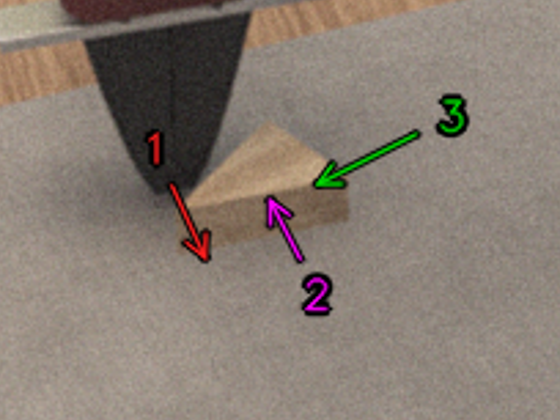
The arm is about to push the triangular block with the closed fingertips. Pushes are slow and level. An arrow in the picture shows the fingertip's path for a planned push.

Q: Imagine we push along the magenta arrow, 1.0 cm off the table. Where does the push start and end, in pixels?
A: From (300, 259) to (270, 200)

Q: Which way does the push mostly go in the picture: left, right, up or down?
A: up

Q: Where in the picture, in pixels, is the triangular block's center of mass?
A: (265, 190)

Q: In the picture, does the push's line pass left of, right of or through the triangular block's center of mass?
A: Through it

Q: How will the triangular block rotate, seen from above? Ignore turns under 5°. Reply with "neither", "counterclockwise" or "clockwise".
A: neither
